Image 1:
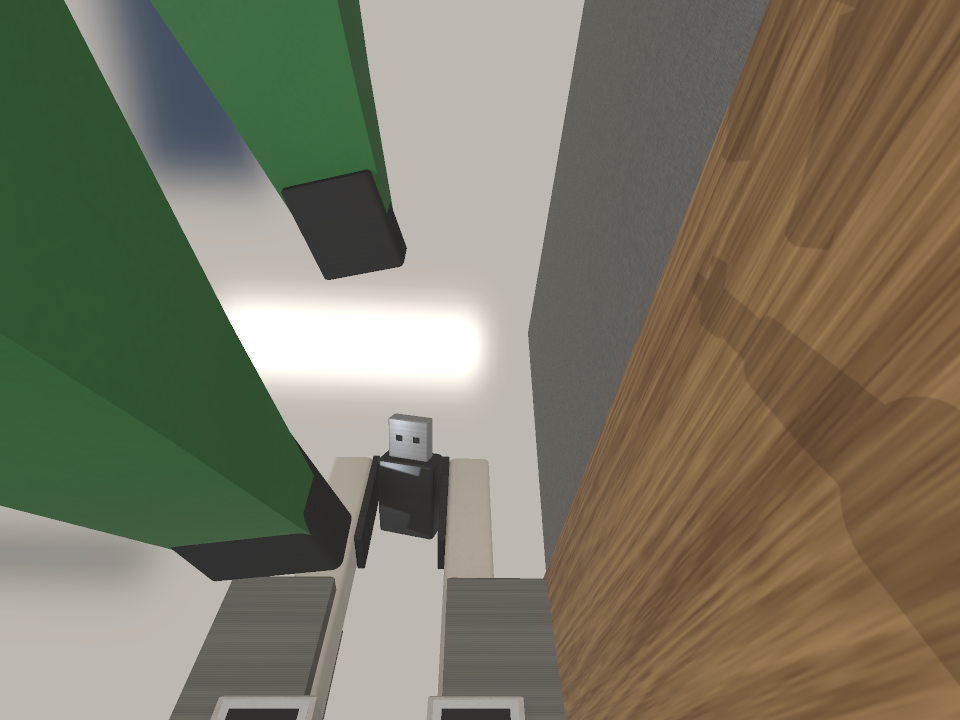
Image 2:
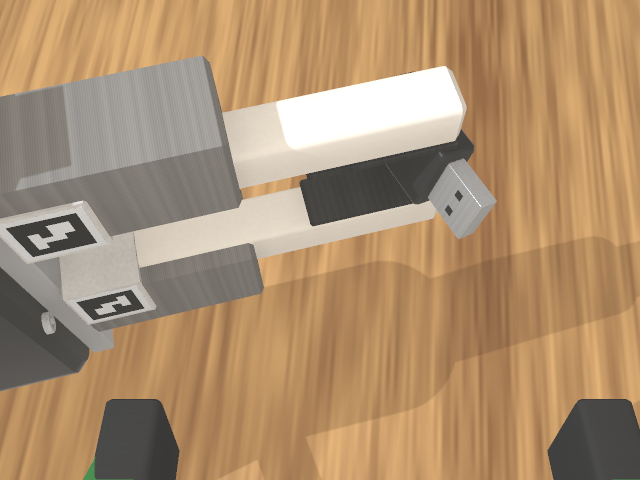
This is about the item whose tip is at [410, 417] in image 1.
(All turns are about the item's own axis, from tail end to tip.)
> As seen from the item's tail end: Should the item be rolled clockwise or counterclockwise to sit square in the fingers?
Clockwise
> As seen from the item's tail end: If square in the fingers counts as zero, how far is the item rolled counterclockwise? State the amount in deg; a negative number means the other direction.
18
